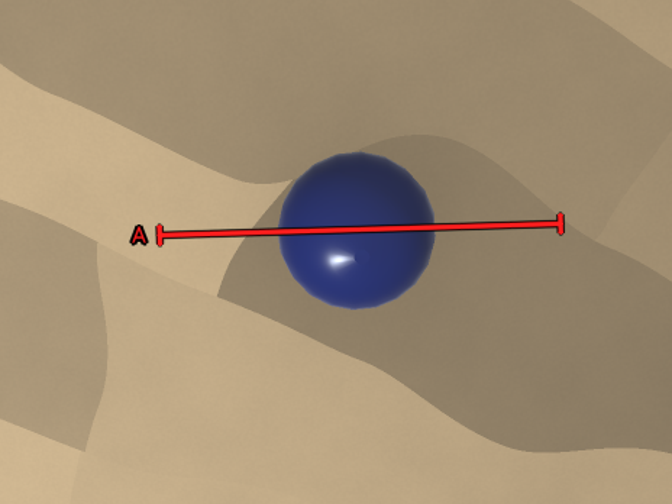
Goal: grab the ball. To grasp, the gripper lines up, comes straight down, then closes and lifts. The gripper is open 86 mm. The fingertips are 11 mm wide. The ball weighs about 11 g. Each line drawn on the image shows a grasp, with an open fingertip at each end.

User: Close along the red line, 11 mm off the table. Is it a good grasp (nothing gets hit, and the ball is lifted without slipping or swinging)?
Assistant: Yes.
